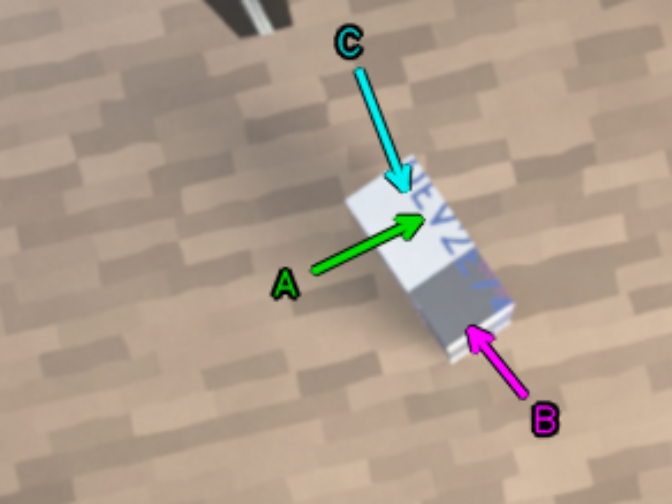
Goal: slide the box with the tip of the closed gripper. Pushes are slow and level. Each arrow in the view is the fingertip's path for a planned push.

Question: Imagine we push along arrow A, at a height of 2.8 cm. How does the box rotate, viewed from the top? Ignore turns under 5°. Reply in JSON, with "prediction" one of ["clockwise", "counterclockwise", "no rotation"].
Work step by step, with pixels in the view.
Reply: The push goes from (315, 270) to (418, 219).
In the view, it goes mostly right.
The center of mass is at (433, 266).
The push's line passes above the center of mass.
Pushing right, above the center of mass, turns it clockwise.
Answer: {"prediction": "clockwise"}
